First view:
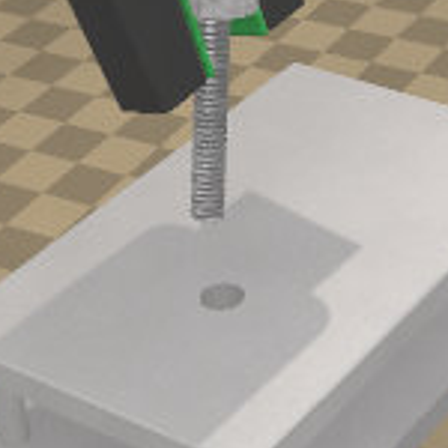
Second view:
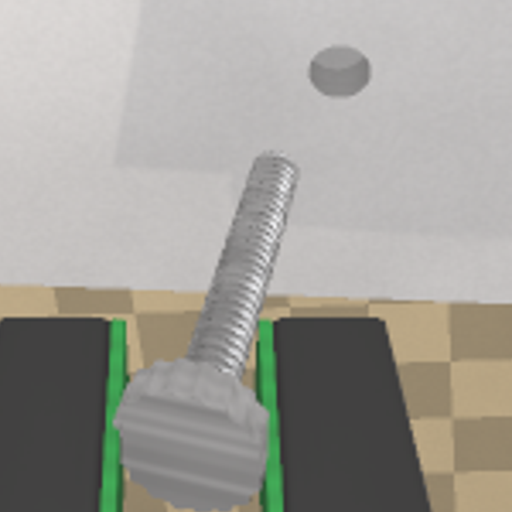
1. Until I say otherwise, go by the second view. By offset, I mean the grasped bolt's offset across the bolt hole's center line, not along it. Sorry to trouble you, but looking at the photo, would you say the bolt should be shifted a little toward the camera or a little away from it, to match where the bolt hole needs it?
toward
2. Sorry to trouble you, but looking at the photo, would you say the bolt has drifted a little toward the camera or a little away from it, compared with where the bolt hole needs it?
away
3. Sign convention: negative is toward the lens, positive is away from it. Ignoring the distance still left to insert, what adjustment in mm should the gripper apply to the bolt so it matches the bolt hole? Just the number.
-6.2
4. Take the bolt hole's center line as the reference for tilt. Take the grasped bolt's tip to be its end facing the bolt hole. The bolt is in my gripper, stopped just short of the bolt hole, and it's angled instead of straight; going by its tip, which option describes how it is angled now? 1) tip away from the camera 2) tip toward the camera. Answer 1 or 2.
1
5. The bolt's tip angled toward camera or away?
away
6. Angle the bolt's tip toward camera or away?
toward
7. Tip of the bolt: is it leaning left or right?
Right.
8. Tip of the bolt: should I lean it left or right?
Left.
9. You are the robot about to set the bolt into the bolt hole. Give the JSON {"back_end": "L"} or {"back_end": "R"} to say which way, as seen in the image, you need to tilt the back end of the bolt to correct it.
{"back_end": "R"}
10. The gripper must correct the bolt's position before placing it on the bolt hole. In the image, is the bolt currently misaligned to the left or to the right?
To the left
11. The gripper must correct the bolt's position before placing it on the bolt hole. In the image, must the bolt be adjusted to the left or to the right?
To the right
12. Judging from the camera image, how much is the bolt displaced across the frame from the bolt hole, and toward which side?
7.1 mm toward the left
